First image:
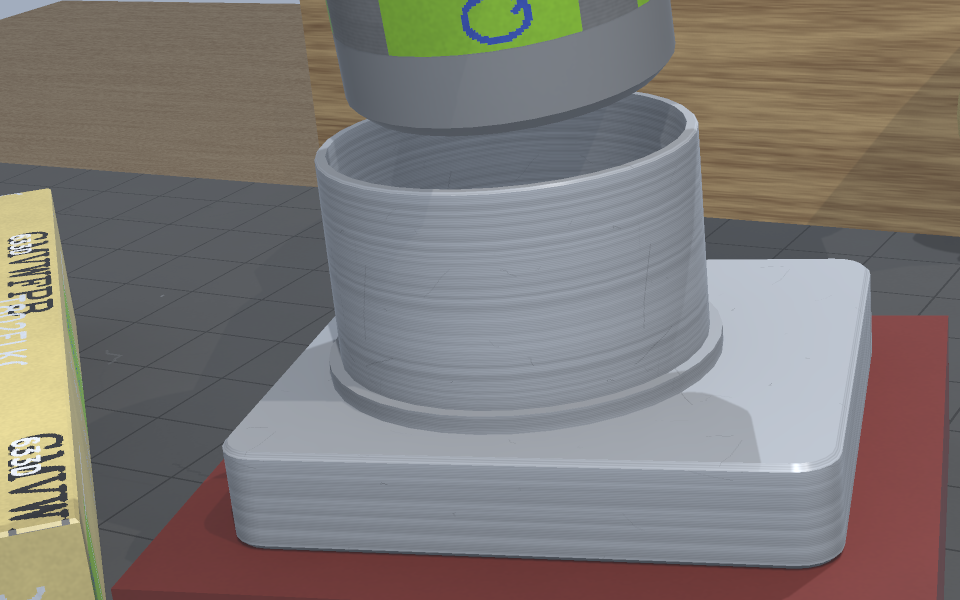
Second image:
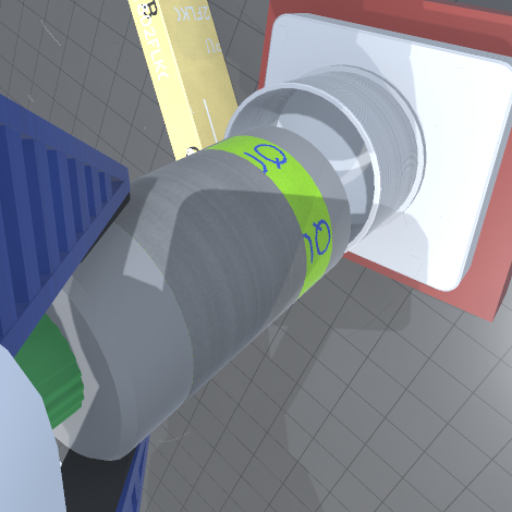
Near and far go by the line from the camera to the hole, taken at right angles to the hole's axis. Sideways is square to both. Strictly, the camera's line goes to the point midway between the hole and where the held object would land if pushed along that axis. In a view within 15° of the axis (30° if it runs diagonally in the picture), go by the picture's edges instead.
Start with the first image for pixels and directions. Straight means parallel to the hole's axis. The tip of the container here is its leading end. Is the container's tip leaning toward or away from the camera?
It's leaning away from the camera.
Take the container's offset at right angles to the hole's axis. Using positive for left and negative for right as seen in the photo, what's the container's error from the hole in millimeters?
-1.8 mm
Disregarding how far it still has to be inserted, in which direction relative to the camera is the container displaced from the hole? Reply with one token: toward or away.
toward
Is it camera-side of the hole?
Yes.
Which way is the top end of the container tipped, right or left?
It's tipped left.
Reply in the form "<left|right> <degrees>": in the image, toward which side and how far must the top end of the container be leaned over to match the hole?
right 4
